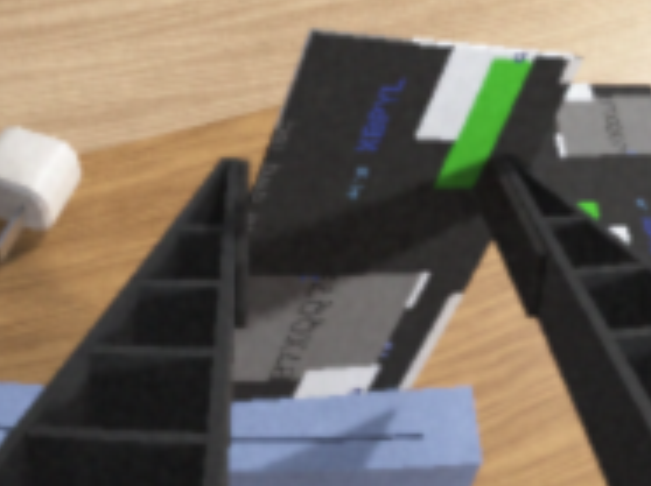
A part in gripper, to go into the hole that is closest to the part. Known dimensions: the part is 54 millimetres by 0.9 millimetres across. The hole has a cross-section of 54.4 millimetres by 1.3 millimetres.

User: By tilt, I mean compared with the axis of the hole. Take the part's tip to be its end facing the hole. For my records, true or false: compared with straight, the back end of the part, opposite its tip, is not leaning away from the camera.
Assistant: False
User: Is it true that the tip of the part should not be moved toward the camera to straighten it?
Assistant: Yes
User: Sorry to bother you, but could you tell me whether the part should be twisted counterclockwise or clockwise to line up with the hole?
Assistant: Clockwise
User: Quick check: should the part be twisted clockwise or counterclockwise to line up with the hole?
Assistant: clockwise
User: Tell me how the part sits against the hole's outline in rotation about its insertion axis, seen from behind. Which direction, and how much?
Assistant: Counterclockwise, 16 degrees
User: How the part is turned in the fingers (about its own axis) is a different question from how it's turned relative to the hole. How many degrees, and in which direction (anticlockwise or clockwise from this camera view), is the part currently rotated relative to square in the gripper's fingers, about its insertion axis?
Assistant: 18°, anticlockwise
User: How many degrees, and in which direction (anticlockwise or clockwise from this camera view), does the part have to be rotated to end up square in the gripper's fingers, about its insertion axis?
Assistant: 18°, clockwise
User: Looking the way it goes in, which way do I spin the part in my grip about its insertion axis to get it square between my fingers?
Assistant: Clockwise
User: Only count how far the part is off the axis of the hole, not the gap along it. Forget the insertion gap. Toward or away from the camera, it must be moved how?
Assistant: Toward the camera
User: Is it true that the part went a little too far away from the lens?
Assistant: Yes
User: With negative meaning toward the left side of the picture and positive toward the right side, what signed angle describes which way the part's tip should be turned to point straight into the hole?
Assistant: +15°
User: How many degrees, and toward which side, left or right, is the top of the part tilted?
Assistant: 15 degrees, right
